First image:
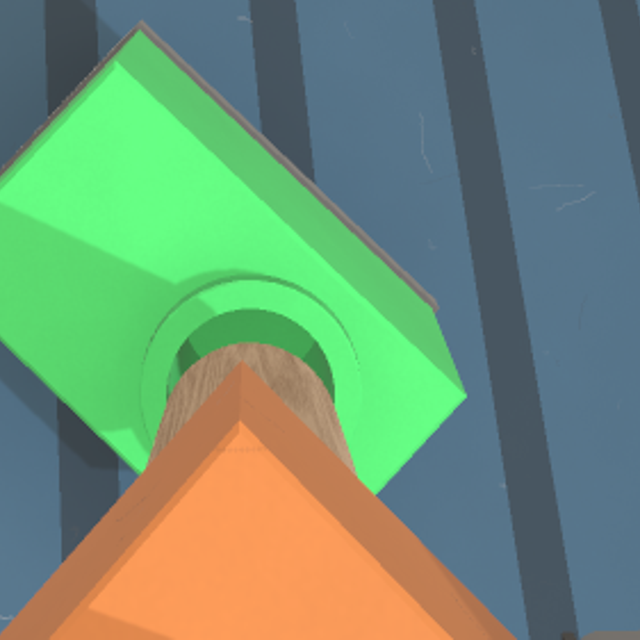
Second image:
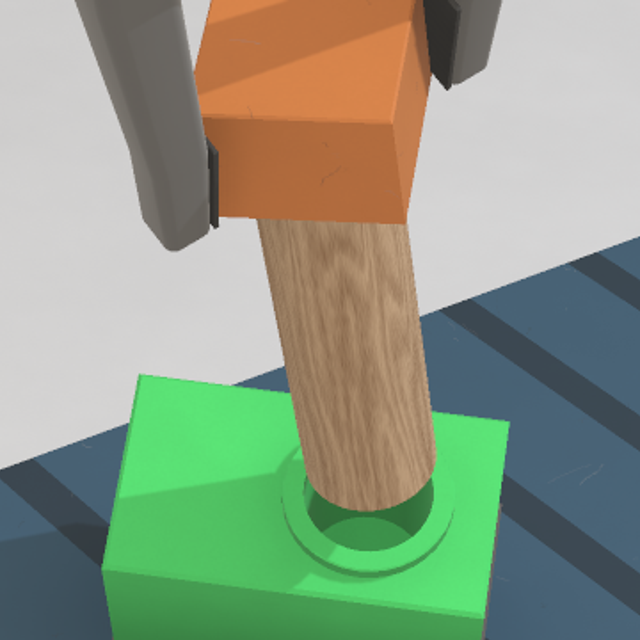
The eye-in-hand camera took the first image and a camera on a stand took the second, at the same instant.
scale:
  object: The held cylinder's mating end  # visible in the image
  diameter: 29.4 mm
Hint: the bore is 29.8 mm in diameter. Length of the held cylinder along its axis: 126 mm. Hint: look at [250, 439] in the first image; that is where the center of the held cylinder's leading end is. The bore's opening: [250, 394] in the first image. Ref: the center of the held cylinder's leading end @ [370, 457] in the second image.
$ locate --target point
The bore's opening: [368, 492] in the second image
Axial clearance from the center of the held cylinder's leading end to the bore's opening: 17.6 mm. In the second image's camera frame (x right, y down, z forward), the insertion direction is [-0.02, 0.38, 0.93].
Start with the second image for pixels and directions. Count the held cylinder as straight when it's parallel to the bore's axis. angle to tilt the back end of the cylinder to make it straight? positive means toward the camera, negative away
+9.9°
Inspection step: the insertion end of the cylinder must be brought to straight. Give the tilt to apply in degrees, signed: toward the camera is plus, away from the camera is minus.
-9.9°
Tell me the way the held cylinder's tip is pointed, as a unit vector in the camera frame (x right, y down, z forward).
[0.10, 0.53, 0.84]
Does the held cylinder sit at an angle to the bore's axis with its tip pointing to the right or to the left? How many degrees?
Right, 7.1°
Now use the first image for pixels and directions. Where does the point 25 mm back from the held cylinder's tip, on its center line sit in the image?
[250, 478]
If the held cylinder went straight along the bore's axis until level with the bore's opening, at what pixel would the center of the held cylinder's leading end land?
[250, 394]
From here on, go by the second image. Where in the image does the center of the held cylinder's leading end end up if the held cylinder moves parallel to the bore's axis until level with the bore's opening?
[369, 492]
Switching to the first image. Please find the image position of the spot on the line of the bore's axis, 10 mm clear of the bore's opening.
[250, 418]
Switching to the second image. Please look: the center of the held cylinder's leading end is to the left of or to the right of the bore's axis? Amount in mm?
Right, 0.1 mm
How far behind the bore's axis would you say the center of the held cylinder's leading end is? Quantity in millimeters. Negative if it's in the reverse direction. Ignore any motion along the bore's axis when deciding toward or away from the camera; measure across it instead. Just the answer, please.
0.0
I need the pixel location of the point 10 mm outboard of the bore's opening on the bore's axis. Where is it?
[369, 472]
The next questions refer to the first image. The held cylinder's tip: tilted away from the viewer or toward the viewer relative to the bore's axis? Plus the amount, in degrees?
Away, 12.2°
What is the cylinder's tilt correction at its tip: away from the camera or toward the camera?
The tip needs 12.2° toward the camera.
